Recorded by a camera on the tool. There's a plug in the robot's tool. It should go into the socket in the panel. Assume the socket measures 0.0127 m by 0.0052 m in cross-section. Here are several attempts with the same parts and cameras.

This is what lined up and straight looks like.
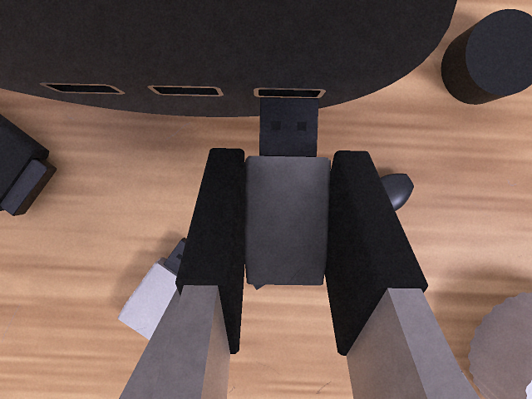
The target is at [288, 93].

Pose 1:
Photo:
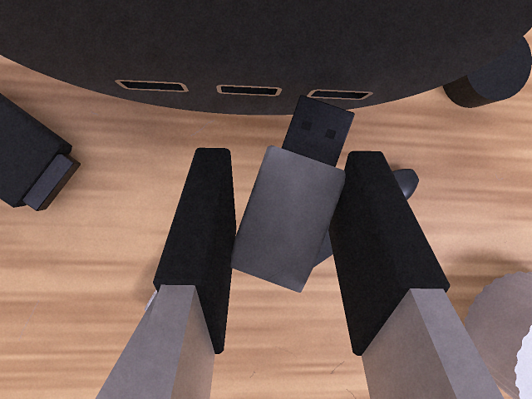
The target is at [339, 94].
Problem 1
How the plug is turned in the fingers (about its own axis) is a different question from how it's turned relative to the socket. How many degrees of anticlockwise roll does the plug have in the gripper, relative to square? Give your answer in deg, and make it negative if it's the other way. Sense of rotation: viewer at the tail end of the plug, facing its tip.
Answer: 4

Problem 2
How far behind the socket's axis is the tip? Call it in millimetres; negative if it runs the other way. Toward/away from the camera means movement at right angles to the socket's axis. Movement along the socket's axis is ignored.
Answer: -8

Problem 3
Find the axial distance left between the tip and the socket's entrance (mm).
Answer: 4 mm

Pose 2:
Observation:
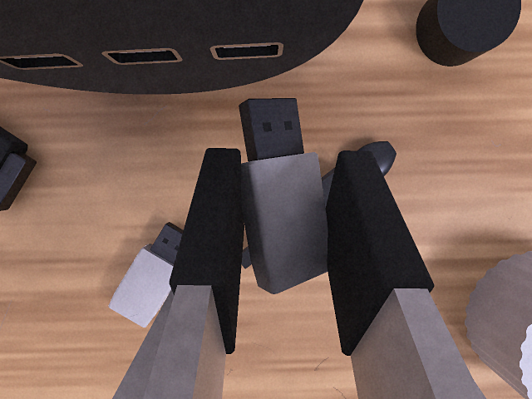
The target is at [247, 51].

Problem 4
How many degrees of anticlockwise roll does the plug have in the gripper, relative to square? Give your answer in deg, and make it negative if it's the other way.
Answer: -31

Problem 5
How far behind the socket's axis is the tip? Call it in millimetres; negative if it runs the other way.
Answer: 0

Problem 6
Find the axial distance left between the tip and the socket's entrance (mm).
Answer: 10 mm

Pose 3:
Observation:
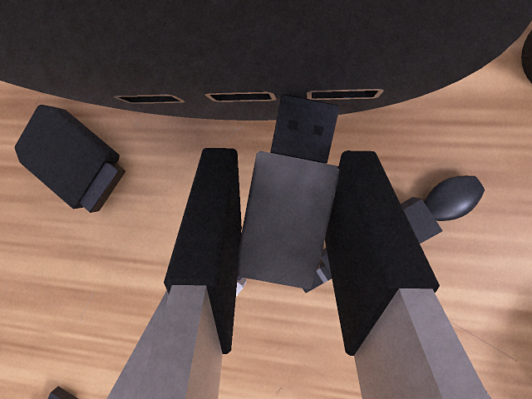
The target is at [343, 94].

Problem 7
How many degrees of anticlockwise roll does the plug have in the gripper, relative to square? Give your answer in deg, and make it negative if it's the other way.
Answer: 0

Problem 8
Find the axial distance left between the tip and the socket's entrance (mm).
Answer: 1 mm

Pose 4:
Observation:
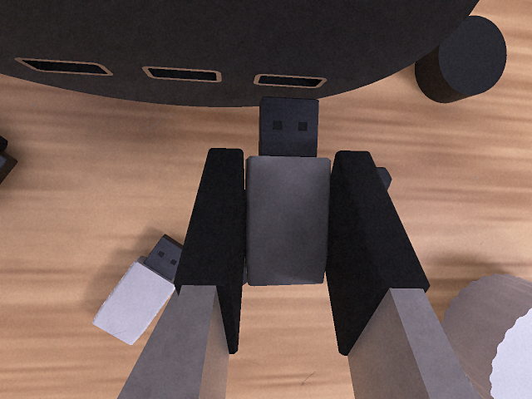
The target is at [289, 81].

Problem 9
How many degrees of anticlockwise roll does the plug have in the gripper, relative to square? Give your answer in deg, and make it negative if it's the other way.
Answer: -7

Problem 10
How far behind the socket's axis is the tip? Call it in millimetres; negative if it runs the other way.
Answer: 0

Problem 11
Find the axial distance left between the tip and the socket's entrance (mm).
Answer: 4 mm

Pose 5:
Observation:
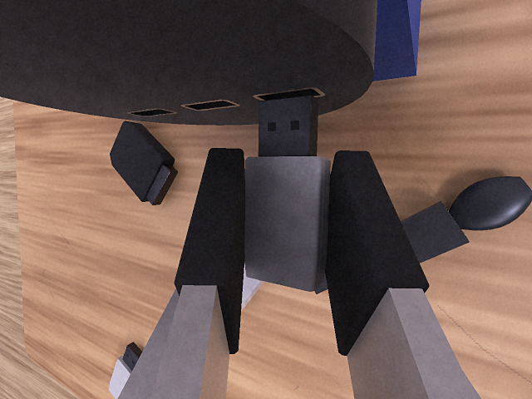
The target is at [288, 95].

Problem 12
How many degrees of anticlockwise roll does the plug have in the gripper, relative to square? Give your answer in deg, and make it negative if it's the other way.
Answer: 30

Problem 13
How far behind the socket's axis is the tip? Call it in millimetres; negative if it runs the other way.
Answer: 0

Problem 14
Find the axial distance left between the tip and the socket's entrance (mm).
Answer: 1 mm

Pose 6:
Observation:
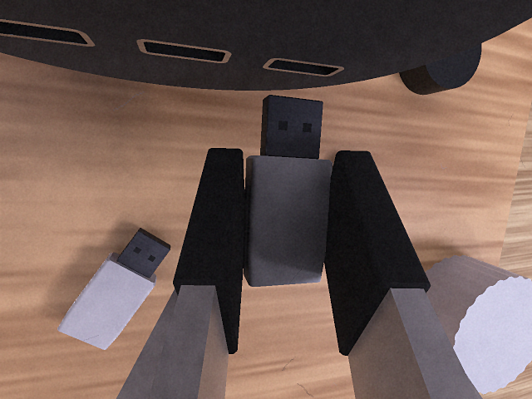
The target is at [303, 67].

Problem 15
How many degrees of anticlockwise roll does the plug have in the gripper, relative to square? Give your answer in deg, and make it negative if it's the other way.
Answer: -15

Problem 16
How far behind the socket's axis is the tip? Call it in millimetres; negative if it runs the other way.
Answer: 5

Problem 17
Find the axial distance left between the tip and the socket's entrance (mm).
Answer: 5 mm
